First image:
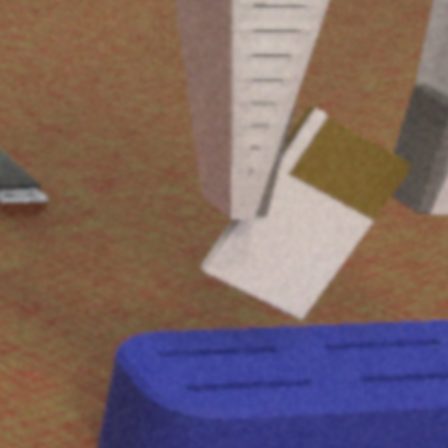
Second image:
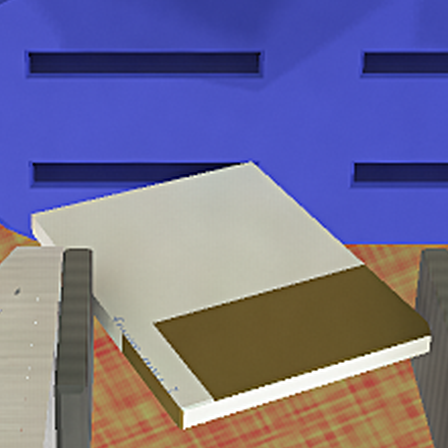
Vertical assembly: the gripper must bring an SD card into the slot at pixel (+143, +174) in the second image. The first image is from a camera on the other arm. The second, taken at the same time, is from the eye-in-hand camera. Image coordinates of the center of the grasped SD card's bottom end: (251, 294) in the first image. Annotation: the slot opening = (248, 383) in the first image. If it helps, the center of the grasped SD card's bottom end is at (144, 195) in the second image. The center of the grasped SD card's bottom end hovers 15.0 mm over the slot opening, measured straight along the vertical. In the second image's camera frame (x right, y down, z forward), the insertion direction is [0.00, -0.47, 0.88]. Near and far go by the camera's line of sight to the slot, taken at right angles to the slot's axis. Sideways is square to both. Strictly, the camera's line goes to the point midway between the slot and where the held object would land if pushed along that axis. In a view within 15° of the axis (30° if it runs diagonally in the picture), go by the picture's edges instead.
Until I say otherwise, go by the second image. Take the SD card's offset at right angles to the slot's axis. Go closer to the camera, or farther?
Farther.
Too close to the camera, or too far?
Too close.
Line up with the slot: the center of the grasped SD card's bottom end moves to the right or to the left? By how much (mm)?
0 mm
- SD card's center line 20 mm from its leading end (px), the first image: (319, 197)
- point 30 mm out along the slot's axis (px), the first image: (290, 230)
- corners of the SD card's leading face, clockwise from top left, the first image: (199, 267), (296, 315), (301, 319), (204, 272)
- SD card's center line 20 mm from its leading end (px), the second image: (242, 301)
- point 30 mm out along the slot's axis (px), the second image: (146, 341)
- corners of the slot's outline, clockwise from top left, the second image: (32, 164), (255, 164), (254, 184), (33, 184)
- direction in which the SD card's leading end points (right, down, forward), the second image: [-0.42, -0.42, 0.80]
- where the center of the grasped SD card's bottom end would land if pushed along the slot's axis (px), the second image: (143, 122)
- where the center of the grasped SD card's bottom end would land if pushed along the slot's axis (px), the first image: (232, 367)
